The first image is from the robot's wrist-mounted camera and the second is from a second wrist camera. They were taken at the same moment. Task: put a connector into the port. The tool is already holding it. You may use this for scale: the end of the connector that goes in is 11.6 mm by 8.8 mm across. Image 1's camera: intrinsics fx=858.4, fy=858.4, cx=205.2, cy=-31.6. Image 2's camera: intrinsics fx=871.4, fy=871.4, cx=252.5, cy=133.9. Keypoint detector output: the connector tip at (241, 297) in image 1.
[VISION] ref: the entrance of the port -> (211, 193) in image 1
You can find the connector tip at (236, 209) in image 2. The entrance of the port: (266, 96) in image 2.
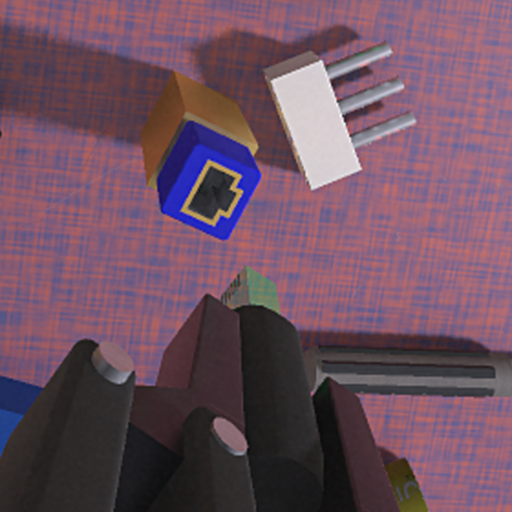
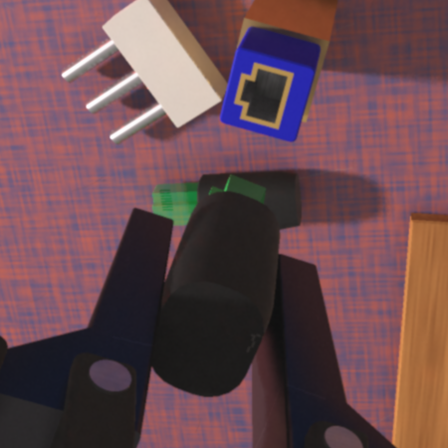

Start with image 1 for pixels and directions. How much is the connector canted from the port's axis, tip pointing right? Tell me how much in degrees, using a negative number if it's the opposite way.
7

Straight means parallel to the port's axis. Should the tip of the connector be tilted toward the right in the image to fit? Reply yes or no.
no

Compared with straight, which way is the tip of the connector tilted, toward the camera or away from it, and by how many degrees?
Toward the camera, 3°

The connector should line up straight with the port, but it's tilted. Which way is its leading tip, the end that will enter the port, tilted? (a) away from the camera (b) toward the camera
b

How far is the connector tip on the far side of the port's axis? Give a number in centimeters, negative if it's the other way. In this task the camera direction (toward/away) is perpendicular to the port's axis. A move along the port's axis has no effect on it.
-0.23

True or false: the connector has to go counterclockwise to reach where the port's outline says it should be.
True.
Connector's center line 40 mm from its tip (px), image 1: (258, 473)
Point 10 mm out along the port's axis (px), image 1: (216, 210)
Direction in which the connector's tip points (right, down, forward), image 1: [-0.02, -0.22, 0.97]
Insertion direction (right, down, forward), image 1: [-0.11, -0.14, 0.98]
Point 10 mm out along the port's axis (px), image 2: (260, 111)
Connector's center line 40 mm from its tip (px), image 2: (210, 320)
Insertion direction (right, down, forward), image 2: [0.14, -0.38, 0.91]
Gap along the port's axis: 5.29 cm
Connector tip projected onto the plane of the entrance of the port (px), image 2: (272, 103)
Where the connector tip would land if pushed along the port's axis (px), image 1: (207, 184)

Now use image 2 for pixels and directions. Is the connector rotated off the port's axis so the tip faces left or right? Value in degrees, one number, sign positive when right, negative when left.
-2

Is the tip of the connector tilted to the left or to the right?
The tip is tilted to the left.
